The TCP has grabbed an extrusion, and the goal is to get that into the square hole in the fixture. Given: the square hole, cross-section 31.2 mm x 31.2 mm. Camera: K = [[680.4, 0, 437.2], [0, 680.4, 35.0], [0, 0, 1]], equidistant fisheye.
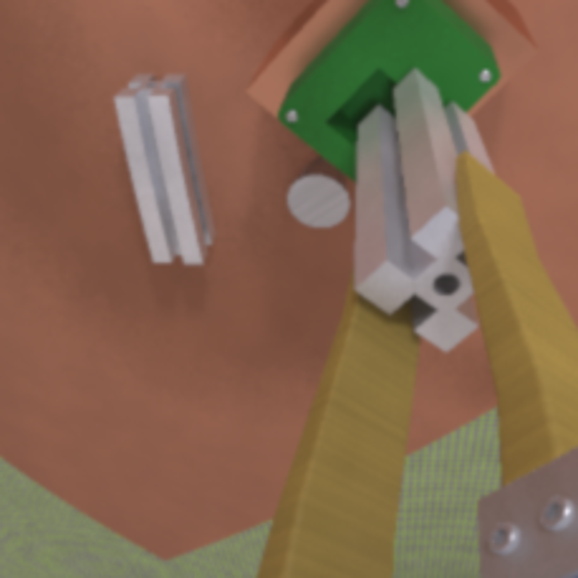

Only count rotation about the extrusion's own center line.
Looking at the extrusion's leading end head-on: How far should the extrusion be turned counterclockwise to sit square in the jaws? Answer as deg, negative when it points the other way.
0

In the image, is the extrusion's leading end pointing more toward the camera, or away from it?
away
